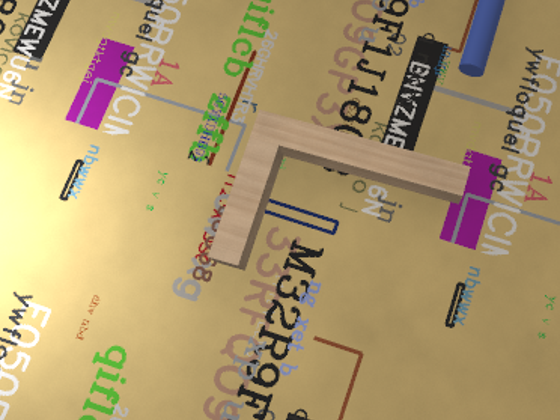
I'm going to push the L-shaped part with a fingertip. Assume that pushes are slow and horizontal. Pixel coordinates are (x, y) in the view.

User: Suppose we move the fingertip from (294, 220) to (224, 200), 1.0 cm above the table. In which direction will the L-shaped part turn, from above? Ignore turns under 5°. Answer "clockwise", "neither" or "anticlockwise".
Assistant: clockwise
